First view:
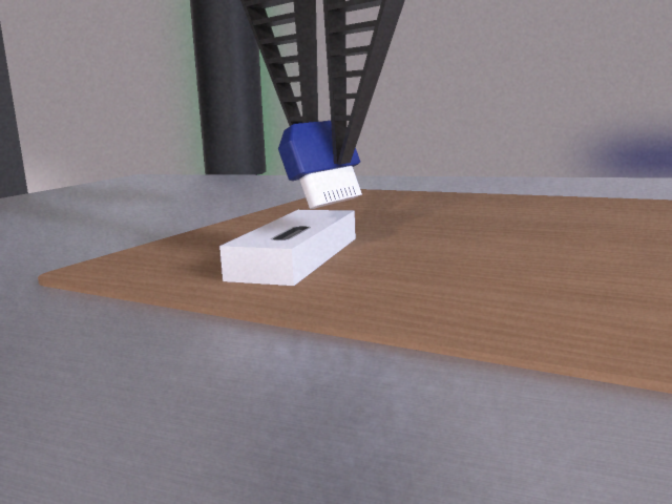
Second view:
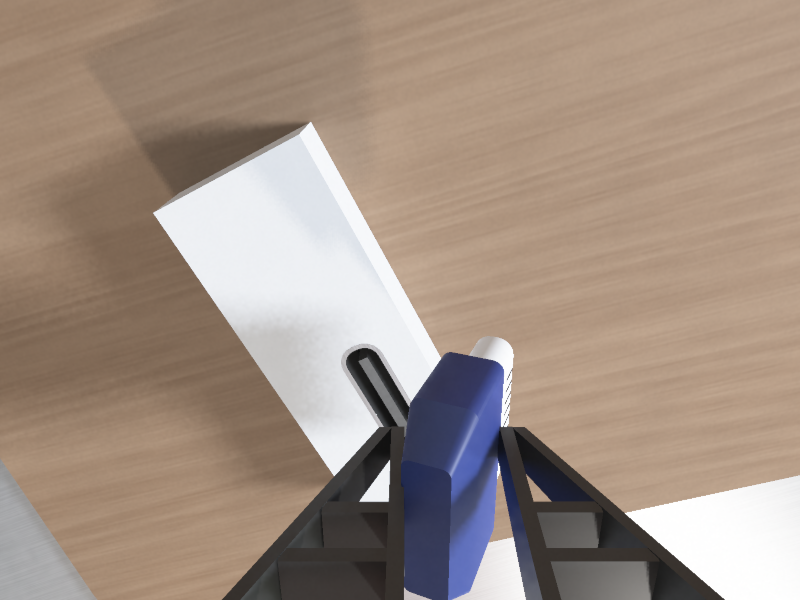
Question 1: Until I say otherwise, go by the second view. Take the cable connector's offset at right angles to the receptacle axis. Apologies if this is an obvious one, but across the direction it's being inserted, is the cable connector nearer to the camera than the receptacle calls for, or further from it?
nearer
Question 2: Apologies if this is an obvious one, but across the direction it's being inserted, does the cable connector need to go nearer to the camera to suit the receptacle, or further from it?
further
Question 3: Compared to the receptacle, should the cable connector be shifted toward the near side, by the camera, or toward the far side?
Toward the far side, 6.6 mm.
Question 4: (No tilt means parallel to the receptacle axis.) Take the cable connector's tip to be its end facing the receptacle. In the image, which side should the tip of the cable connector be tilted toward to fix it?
Left
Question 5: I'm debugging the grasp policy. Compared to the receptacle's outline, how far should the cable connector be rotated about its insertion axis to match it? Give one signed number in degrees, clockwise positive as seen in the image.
-27°
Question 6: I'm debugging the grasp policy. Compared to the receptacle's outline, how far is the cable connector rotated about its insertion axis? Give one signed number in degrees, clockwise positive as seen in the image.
27°
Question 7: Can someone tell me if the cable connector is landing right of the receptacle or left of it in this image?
It's landing right of it.
